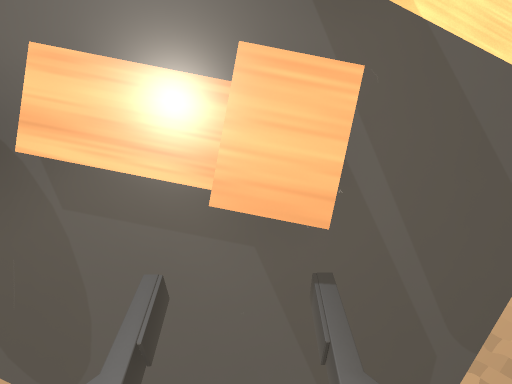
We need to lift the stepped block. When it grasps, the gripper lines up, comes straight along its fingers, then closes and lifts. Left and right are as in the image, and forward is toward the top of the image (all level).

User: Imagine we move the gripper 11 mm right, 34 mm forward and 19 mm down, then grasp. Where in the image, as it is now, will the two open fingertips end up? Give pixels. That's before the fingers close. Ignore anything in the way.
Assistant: (199, 202) and (328, 200)

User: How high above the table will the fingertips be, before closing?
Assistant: 31 mm

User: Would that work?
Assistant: Yes
